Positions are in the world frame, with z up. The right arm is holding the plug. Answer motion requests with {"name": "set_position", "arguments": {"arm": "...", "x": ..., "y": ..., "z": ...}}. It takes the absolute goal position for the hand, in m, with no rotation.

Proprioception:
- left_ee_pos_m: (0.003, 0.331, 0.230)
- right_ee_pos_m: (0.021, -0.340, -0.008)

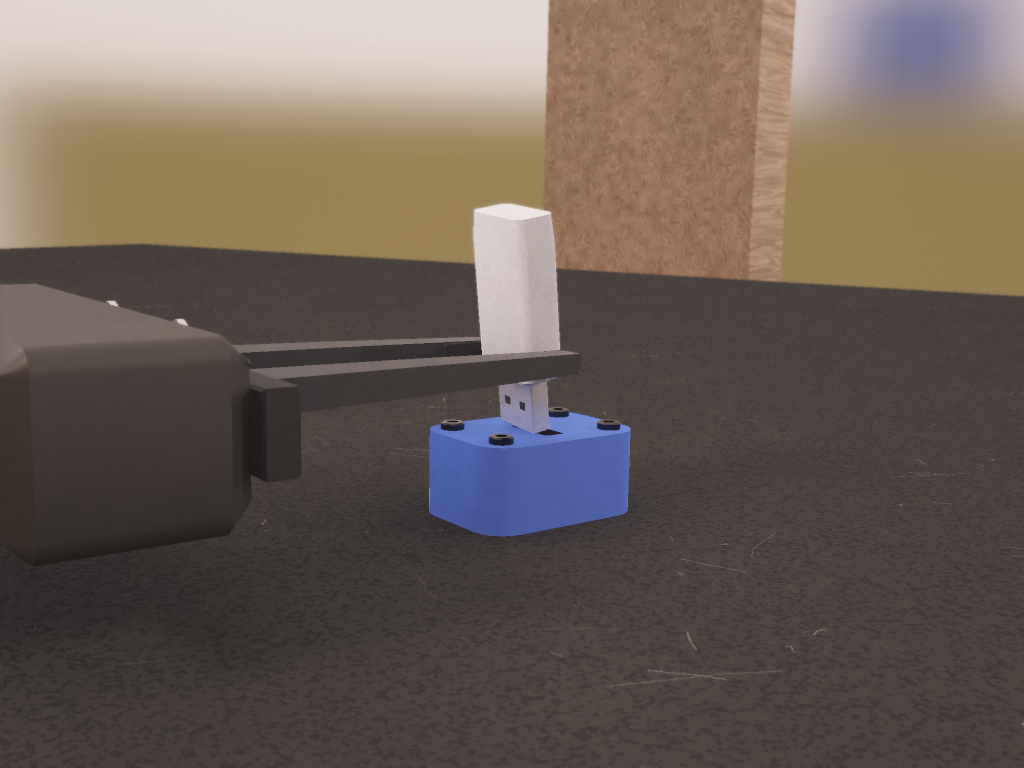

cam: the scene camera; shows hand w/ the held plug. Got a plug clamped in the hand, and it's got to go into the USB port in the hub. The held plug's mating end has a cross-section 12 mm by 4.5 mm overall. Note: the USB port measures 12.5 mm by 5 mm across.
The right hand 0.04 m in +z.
{"name": "set_position", "arguments": {"arm": "right", "x": 0.021, "y": -0.340, "z": 0.032}}
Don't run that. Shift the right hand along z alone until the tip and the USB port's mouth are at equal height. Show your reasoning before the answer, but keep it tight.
Now at (0.021, -0.340, -0.008)
Move by (0.000, 0.000, -0.001)
x: 0.021 + 0.000 = 0.021
y: -0.340 + 0.000 = -0.340
z: -0.008 - 0.001 = -0.009
Answer: {"name": "set_position", "arguments": {"arm": "right", "x": 0.021, "y": -0.340, "z": -0.009}}
